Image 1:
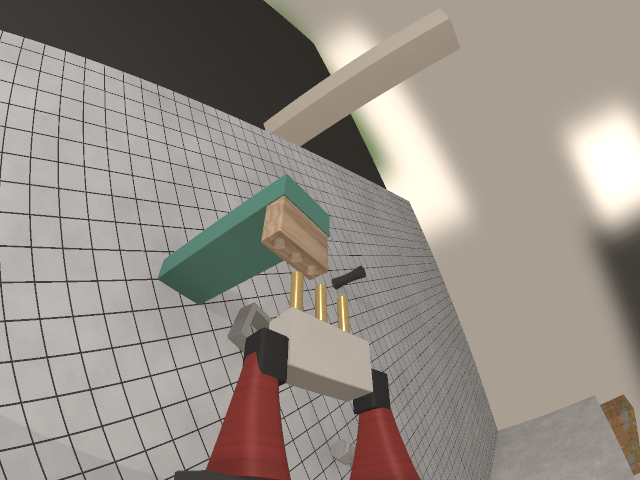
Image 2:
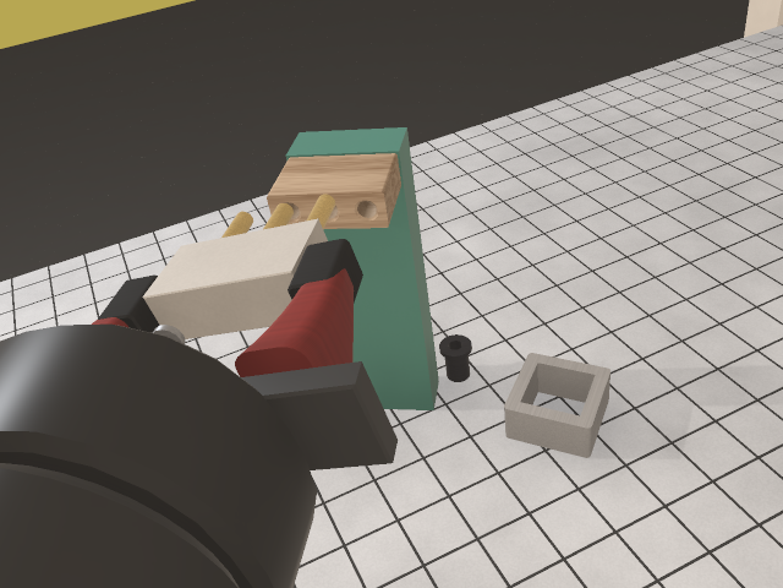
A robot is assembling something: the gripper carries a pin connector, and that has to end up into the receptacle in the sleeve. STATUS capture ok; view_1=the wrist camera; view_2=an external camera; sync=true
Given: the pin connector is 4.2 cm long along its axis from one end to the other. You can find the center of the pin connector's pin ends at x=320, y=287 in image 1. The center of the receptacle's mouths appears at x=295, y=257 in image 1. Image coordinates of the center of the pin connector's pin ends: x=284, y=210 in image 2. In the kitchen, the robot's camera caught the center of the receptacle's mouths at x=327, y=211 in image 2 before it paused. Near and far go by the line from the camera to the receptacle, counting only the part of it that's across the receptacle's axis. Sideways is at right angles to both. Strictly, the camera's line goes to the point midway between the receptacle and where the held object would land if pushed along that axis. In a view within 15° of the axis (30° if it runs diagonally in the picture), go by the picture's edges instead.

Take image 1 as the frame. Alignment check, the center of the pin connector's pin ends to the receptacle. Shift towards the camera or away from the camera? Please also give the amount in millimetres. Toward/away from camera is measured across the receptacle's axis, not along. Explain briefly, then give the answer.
Image 1: leading end at x=320, y=287, receptacle at x=295, y=257
Image 2: leading end at x=284, y=210, receptacle at x=327, y=211
Let g be the gap along the axis, d the offset away from image 1's camera, and s the offset to the right in image 1
s ≈ 11.2 mm
In image 1 it looks 11.6 mm out along the axis: 0.76 g + 0.65 d - 0.03 s = 11.6
In image 2 it looks -10.1 mm across the axis (right is positive): 0.99 d + 0.17 s = -10.1
Solving: g = 26.1 mm, d = -12.1 mm
Answer: 12.1 mm away
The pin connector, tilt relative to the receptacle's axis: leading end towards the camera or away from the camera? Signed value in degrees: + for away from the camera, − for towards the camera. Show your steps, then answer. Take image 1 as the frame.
If it were straight, the pin connector would be seen about 54° from end-on
It's seen about 52° from end-on
Its tail end leans 54 - 52 = 2° towards the camera, so its leading end points away from the camera
Answer: 2
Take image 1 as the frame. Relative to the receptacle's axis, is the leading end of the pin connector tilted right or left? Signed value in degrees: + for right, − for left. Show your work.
Leading end at x=320, y=287
30 mm back along its center line: x=321, y=354
If it were straight, that would be at x=320, y=355
The difference has a component of 0.6 px right
At about 2.84 px/mm, that's 0.6 / 2.84 = 0.2 mm
Its tail end leans asin(0.2 / 30) = 0° that way
Answer: 0
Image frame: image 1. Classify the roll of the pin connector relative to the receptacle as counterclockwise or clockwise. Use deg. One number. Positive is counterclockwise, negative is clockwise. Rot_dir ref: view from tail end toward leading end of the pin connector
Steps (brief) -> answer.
Across its leading end, its midline runs from x=293, y=272 to x=345, y=301
Matched to the receptacle, that would run from x=298, y=269 to x=340, y=303
So it's rolled about 11° counterclockwise
Answer: 11
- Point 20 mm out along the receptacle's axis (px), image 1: x=293, y=291
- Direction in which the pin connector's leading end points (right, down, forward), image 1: [-0.01, -0.70, 0.71]
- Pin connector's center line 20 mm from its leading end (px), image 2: x=259, y=253
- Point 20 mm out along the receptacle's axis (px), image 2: x=310, y=249
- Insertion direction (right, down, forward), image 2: [0.17, -0.61, 0.77]
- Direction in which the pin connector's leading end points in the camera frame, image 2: [0.19, -0.59, 0.78]
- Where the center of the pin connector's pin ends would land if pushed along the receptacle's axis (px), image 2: x=310, y=162
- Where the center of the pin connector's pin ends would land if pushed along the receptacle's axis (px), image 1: x=320, y=240
